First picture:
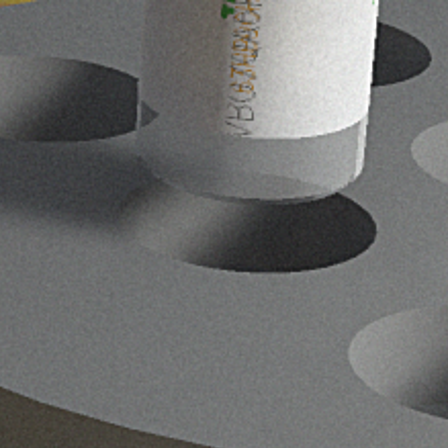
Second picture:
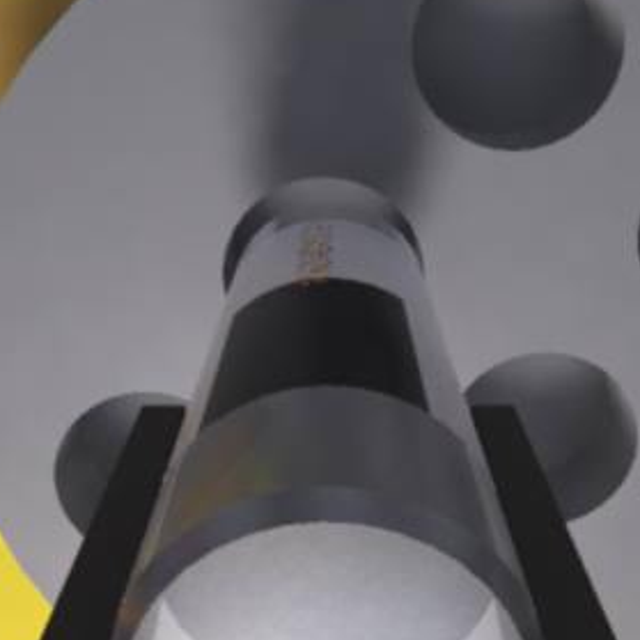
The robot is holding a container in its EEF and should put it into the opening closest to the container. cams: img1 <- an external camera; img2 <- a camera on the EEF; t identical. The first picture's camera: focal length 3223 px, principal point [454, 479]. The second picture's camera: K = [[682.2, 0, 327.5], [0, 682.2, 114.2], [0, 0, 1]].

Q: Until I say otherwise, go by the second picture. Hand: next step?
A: It's lined up and straight, so slide it straight in.
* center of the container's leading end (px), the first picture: [248, 164]
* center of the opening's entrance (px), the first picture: [247, 220]
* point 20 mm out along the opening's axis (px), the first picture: [254, 120]
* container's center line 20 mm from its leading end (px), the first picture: [256, 63]
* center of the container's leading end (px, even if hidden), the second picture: [328, 290]
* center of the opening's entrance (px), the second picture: [323, 275]
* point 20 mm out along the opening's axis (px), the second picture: [322, 312]
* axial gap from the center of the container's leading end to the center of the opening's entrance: 10.6 mm
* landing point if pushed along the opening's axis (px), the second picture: [328, 271]
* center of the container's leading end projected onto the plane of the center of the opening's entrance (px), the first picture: [244, 217]
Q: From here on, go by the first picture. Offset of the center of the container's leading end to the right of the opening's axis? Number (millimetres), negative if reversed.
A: -0.6
